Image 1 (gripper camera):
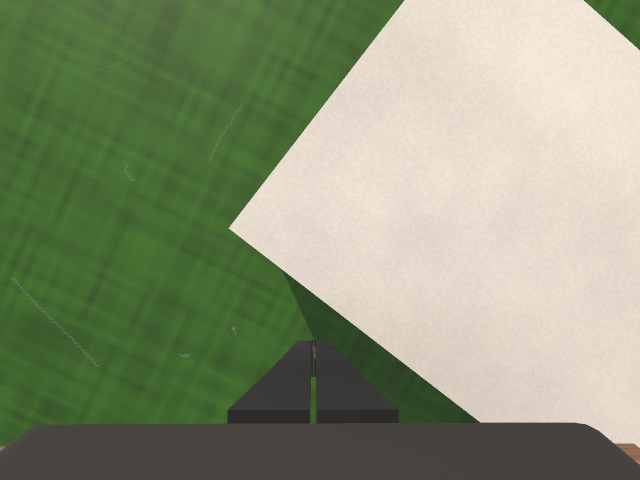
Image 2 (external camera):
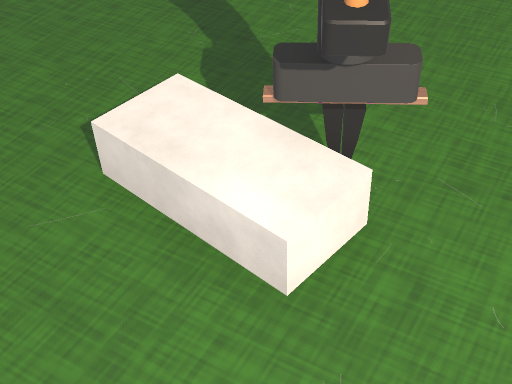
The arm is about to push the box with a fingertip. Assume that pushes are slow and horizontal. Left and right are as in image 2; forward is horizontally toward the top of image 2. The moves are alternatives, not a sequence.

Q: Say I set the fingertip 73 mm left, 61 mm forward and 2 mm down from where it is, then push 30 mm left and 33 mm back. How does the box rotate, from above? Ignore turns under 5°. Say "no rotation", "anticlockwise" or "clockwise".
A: anticlockwise

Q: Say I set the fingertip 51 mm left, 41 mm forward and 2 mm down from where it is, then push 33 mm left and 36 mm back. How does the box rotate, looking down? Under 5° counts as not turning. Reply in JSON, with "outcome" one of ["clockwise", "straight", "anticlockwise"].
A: {"outcome": "anticlockwise"}

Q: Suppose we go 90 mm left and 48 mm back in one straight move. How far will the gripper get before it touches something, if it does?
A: About 9 mm

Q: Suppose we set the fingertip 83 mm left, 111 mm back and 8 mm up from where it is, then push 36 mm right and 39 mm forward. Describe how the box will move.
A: It slides, and turns counterclockwise by about 15° (seen from above).

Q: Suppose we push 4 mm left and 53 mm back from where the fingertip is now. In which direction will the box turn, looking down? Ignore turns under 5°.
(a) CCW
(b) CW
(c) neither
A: b

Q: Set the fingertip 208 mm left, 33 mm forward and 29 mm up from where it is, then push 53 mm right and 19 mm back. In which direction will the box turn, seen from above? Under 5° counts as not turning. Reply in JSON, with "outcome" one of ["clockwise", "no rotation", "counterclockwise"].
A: {"outcome": "no rotation"}

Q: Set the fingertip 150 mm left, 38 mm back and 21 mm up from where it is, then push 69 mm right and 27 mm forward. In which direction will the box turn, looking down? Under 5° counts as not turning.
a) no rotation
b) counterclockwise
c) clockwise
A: a

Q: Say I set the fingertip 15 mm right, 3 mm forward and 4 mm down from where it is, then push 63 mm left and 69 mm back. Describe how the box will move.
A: It slides, and turns clockwise by about 30° (seen from above).

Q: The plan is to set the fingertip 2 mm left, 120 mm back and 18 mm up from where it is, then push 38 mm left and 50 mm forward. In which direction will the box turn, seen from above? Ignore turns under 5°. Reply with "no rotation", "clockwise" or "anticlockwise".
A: no rotation

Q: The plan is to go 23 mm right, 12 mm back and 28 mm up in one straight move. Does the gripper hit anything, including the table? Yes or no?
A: No

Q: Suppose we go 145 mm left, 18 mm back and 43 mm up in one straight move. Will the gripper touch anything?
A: Yes

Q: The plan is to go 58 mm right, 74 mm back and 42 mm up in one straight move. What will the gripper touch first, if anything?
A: Nothing
